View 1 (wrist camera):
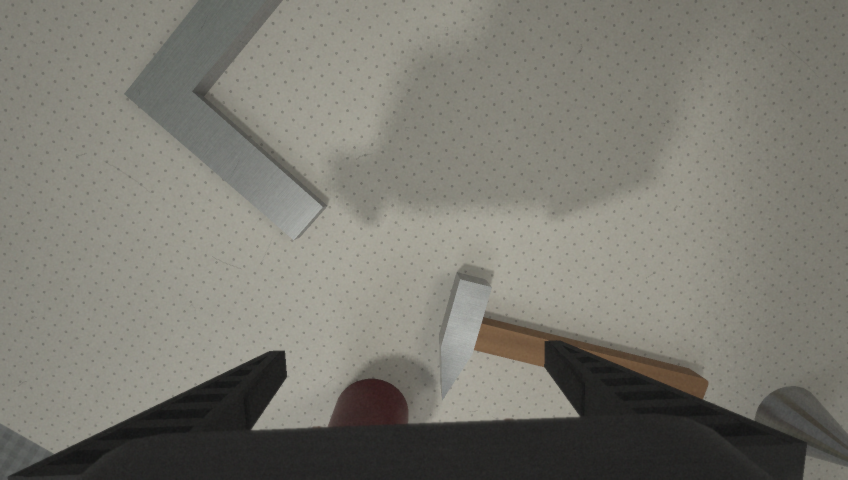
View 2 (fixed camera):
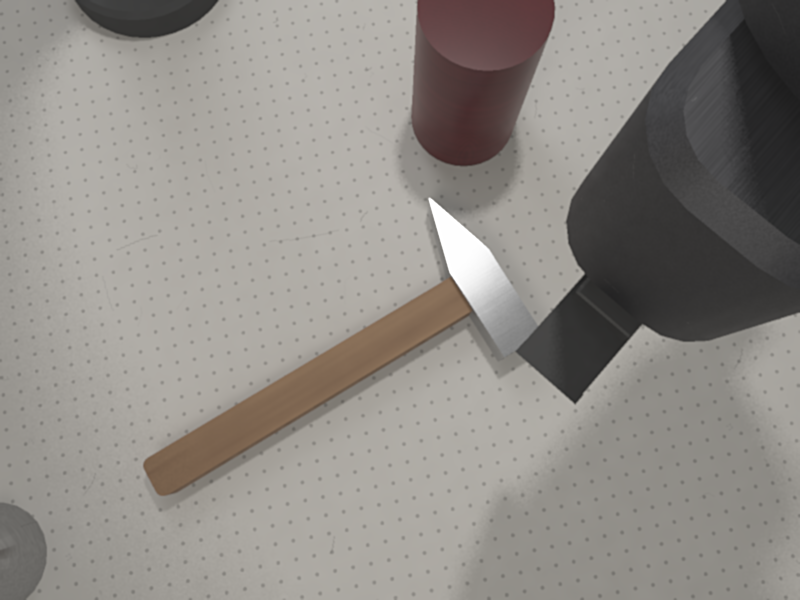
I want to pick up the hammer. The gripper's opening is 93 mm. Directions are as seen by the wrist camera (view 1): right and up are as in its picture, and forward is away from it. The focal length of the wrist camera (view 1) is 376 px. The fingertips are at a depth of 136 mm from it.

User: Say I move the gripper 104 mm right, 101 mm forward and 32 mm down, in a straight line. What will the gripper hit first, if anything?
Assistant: Nothing

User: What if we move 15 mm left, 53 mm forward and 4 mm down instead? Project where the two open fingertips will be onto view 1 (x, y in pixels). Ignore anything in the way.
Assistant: [294, 336] and [480, 329]

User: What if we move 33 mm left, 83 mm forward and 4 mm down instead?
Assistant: [281, 323] and [442, 317]

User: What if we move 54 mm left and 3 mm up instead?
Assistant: [134, 354] and [394, 345]

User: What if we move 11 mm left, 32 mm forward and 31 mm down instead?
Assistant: [288, 409] and [496, 401]
